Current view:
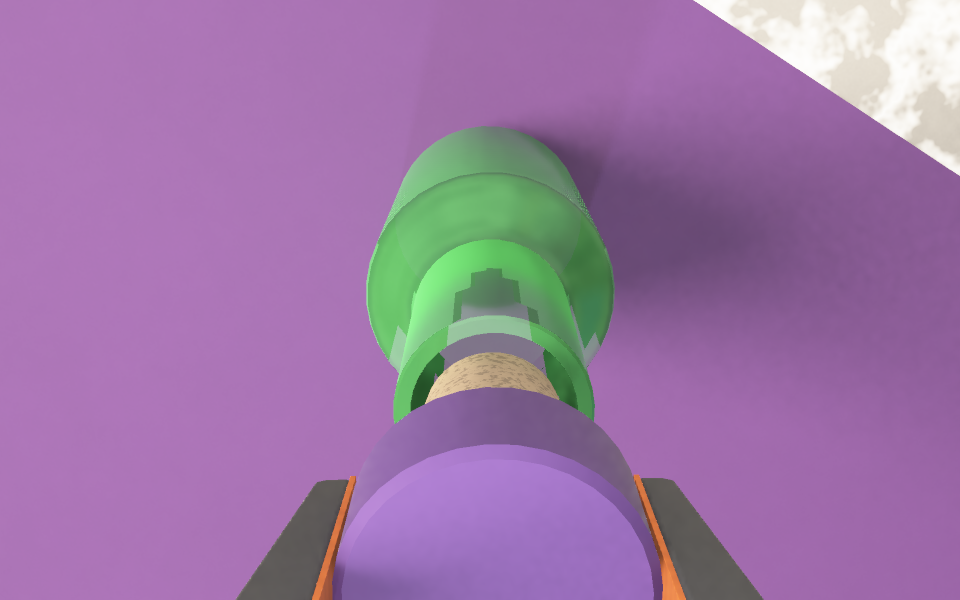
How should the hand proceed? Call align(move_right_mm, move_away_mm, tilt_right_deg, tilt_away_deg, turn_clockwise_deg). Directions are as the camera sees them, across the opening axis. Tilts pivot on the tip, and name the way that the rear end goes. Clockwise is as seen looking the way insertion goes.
align(0.2, -0.1, 0, 0, 0)
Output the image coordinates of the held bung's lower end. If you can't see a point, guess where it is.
(492, 416)
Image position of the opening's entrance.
(494, 412)
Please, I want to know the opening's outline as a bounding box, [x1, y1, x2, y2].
[410, 333, 577, 488]
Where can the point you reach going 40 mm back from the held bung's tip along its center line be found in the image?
(496, 576)
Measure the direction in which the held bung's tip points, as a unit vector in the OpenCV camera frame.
[0.00, -0.27, 0.96]
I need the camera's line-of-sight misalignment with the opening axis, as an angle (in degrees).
22 degrees
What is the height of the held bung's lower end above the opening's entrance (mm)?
1.3 mm
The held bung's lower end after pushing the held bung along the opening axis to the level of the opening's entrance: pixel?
(492, 413)
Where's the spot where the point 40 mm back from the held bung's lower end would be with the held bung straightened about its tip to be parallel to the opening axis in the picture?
(496, 577)
